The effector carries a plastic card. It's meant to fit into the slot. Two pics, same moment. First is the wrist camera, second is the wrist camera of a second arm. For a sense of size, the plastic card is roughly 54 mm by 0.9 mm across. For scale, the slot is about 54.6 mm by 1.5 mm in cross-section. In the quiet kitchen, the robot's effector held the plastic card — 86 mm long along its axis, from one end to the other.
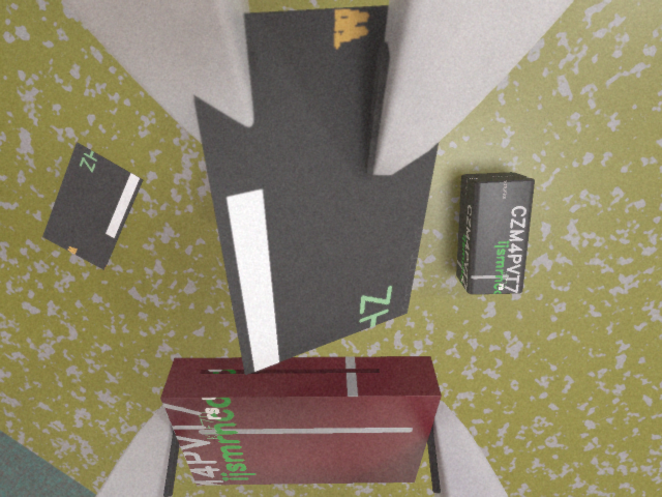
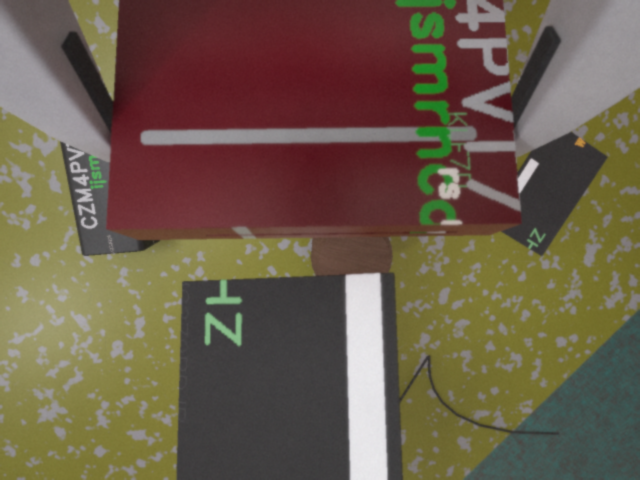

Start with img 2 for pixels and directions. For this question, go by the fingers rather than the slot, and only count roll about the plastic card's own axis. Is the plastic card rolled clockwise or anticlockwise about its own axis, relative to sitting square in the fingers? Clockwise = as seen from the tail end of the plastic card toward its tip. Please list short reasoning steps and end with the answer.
Across its tip, its midline runs from (187, 281) to (387, 272)
Square in the fingers, that would run from (160, 279) to (389, 275)
So it's rolled about 25° anticlockwise
So: anticlockwise
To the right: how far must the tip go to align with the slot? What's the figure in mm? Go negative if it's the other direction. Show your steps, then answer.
Tip at (275, 277), slot at (332, 233)
Gap along the axis ≈ 9.1 mm
Pushed straight in, it lands at (275, 237)
Its miss has a component of 56.9 px to the left
Scale that way ≈ 4.5 px/mm
Offset = 56.9 / 4.5 = 12.6 mm
So: 12.6
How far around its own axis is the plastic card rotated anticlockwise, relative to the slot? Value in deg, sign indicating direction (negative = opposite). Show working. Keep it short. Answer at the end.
Across its tip, its midline runs from (187, 281) to (387, 272)
Matched to the slot, that would run from (160, 279) to (389, 275)
So it's rolled about 25° anticlockwise
So: 25
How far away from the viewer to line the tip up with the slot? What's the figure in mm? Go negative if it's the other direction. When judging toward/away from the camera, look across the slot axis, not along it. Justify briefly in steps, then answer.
Img 2: tip at (275, 277), slot at (332, 233)
Img 1: tip at (332, 341), slot at (290, 371)
Let g be the gap along the axis, d the offset away from img 2's camera, and s the offset to the right in img 2
s ≈ -12.7 mm
In img 2 it looks 9.5 mm out along the axis: 0.99 g + 0.16 d + 0.01 s = 9.5
In img 1 it looks 7.4 mm out along the axis: 0.6 g + 0.79 d + 0.12 s = 7.4
Solving: g = 9.0 mm, d = 4.5 mm
So: -4.5
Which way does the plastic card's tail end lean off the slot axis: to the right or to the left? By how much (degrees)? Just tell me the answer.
0°
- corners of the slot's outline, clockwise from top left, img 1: (203, 369), (376, 368), (376, 372), (202, 373)
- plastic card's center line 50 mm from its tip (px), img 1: (335, 194)
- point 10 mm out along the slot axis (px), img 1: (288, 349)
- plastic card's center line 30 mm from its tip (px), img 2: (275, 417)
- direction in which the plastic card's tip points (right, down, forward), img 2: [-0.01, -0.99, 0.13]
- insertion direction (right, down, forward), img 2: [-0.01, -0.99, 0.13]
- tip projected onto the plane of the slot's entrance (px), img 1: (331, 360)
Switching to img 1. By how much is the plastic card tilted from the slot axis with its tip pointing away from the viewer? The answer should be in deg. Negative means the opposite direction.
0
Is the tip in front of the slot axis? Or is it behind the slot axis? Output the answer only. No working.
behind
